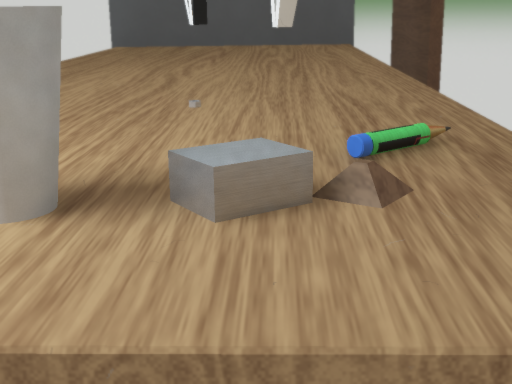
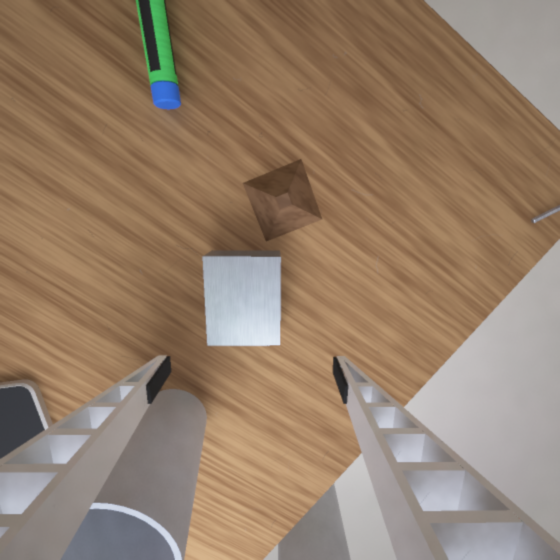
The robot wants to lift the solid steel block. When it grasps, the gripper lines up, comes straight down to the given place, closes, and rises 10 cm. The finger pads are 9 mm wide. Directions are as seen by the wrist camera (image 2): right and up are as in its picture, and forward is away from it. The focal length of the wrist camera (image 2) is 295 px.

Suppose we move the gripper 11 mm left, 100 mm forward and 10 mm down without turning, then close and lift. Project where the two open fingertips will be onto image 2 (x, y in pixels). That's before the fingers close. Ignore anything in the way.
(203, 340) and (297, 341)

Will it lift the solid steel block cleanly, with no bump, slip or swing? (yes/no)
no

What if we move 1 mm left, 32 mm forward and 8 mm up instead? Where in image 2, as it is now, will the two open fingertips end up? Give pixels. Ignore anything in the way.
(189, 334) and (321, 335)

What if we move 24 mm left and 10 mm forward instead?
(132, 357) and (283, 358)

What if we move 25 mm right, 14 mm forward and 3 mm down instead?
(228, 361) and (374, 362)

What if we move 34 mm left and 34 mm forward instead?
(134, 347) and (264, 347)

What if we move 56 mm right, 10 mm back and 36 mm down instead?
(290, 451) and (462, 450)

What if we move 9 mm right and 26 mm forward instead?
(204, 350) and (341, 351)

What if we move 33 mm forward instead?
(191, 347) and (322, 348)

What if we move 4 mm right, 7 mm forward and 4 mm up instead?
(183, 351) and (337, 351)
